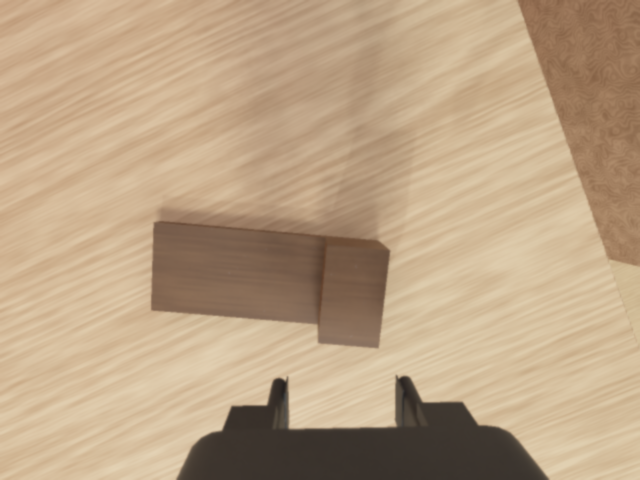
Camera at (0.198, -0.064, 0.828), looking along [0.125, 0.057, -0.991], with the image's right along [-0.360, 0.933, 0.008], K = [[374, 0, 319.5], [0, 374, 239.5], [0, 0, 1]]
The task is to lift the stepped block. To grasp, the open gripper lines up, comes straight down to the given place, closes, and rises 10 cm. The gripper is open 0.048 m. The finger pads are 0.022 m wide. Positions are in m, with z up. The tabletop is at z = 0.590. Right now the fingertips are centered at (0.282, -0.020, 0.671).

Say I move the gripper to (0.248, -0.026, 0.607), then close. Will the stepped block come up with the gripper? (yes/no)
yes

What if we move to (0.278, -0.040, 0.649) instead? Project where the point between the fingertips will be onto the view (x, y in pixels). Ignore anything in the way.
(304, 355)

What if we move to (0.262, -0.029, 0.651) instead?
(336, 335)
